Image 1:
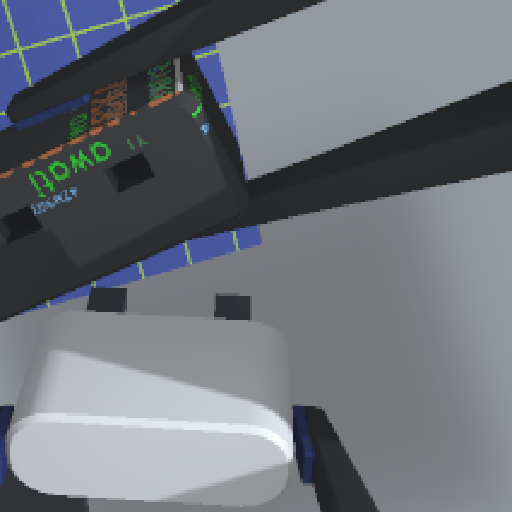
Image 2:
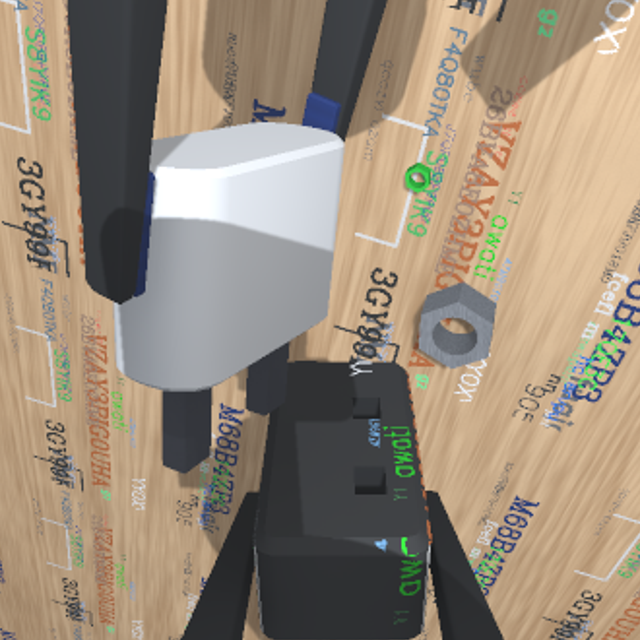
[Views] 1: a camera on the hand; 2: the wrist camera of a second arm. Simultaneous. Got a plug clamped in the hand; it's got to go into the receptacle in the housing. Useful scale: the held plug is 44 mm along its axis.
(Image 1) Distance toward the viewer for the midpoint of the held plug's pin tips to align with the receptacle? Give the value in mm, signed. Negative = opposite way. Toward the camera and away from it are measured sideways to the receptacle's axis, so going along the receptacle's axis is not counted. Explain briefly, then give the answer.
Image 1: leading end at (171, 299), receptacle at (73, 199)
Image 2: leading end at (228, 433), receptacle at (368, 441)
Let g be the gap along the axis, d the offset away from image 1's camera, and s the offset to the right in image 1
s ≈ 17.3 mm
In image 1 it looks 15.8 mm out along the axis: 0.51 g + 0.86 d - 0.08 s = 15.8
In image 2 it looks 0.8 mm out along the axis: 0.83 g + 0.25 d - 0.5 s = 0.8
Solving: g = 6.5 mm, d = 16.1 mm
Answer: +16.1
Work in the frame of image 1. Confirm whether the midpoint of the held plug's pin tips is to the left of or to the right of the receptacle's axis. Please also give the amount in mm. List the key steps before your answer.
Leading end at (171, 299), receptacle at (73, 199)
Gap along the axis ≈ 6.6 mm
Pushed straight in, it lands at (170, 278)
Its miss has a component of 97.5 px to the right
Scale that way ≈ 5.65 px/mm
Offset = 97.5 / 5.65 = 17.3 mm
Answer: Right, 17.3 mm
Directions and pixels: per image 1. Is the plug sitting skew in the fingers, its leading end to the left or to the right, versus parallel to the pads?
Right
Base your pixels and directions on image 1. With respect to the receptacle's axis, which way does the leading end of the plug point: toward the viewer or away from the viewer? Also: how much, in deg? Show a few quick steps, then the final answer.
If it were straight, the plug would be seen about 36° from end-on
It's seen about 33° from end-on
Its tail end leans 36 - 33 = 3° toward the viewer, so its leading end points away from the viewer
Answer: Away, 3 degrees
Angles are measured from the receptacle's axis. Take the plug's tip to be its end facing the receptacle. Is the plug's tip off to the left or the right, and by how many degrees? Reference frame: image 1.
The right, 6°
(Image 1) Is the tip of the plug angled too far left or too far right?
Too far right
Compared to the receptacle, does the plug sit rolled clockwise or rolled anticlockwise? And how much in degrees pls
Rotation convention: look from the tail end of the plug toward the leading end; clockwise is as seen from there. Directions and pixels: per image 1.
Clockwise, 27 degrees
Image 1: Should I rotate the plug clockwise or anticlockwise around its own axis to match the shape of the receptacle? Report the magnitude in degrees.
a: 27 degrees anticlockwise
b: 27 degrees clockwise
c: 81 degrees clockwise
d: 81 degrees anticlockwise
a
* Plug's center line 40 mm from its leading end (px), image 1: (150, 447)
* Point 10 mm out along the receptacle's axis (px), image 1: (70, 230)
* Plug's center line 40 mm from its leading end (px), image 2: (238, 173)
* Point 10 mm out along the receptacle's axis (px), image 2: (369, 391)
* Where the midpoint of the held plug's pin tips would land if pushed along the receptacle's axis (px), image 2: (232, 467)
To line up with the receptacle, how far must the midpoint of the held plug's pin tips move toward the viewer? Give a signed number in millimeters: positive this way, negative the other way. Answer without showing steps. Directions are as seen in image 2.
-6.1
